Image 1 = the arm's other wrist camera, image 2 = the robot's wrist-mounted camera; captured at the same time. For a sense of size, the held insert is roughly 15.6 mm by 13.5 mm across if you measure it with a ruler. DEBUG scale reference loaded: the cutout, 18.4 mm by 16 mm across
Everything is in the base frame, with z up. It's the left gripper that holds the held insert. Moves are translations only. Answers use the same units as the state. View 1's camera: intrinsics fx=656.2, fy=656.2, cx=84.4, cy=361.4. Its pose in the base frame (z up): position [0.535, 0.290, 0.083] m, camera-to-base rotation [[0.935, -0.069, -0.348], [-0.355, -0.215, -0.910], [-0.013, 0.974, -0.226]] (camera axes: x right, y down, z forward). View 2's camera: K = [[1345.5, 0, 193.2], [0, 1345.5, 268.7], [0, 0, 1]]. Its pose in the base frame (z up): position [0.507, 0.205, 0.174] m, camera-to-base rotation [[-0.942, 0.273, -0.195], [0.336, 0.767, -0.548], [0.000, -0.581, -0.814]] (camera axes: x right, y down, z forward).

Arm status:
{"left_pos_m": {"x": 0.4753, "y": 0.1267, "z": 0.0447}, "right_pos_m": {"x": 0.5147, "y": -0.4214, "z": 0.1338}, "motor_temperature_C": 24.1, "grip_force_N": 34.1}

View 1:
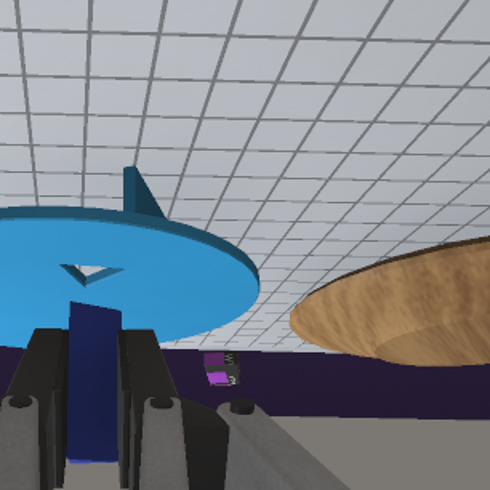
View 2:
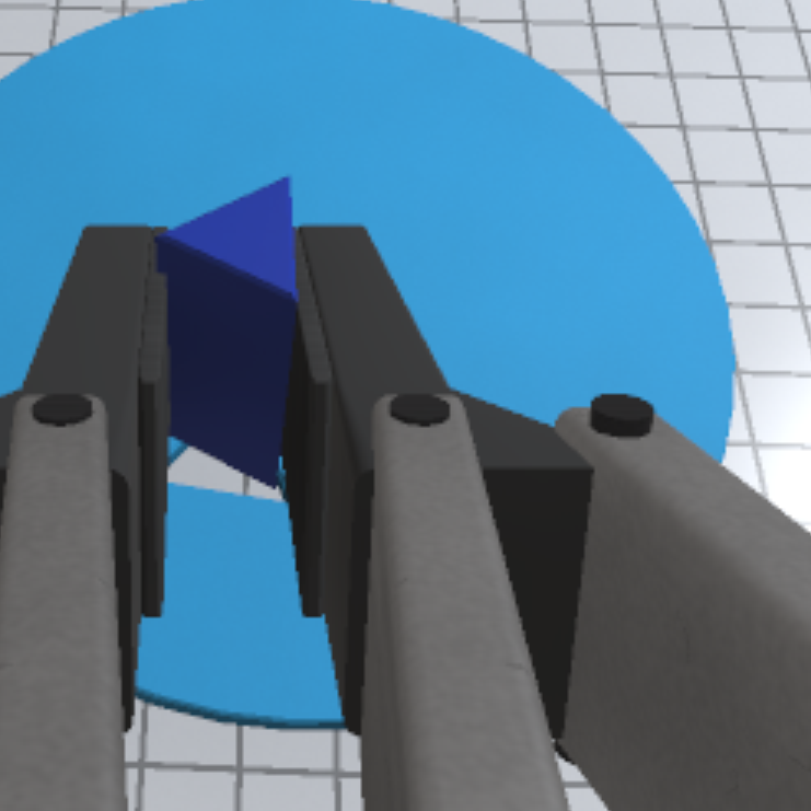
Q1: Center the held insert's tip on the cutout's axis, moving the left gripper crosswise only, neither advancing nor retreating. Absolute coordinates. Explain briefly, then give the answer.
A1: Now at {"x": 0.4753, "y": 0.1267, "z": 0.0447}
Move by {"x": -0.0002, "y": -0.0036, "z": 0.0000}
x: 0.4753 - 0.0002 = 0.4751
y: 0.1267 - 0.0036 = 0.1231
z: 0.0447 + 0.0000 = 0.0447
Final answer: {"x": 0.4751, "y": 0.1231, "z": 0.0447}

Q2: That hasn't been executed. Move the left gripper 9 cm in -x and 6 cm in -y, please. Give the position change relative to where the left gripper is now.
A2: {"x": -0.0900, "y": -0.0600, "z": 0.0000}
